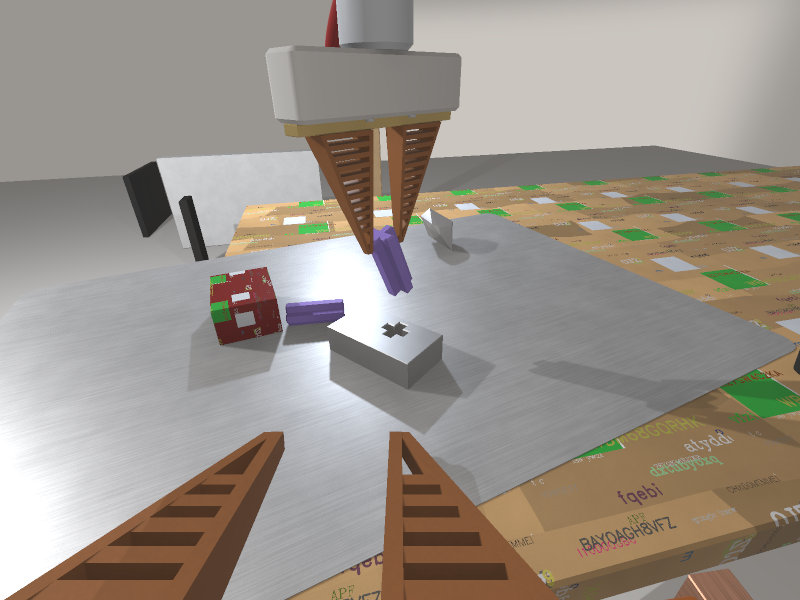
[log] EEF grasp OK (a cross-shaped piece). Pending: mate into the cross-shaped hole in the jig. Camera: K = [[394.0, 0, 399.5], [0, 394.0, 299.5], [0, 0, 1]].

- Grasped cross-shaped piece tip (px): (401, 286)
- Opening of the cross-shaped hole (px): (395, 329)
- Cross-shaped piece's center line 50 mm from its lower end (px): (381, 237)
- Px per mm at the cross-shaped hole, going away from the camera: 0.7
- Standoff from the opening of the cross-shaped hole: 0.0374 m
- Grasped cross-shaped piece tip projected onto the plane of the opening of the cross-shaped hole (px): (401, 327)
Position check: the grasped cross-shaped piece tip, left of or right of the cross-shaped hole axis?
Right
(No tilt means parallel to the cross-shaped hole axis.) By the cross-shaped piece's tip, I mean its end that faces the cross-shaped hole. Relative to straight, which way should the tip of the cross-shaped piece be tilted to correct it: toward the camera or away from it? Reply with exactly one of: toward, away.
toward
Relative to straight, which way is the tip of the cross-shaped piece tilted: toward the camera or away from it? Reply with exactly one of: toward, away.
away
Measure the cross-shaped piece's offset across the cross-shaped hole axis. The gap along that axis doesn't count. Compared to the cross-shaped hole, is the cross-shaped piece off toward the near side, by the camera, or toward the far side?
Toward the far side, 2.9 mm.
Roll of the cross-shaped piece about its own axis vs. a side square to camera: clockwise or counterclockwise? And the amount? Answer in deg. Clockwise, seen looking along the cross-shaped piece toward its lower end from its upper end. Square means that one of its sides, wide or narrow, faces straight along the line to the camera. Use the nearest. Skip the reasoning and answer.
Counterclockwise, 33°
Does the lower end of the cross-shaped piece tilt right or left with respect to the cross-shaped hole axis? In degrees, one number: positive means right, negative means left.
15
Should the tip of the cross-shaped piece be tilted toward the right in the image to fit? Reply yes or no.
no
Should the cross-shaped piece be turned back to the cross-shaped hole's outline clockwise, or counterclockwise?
counterclockwise
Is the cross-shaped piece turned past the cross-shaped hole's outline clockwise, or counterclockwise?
clockwise
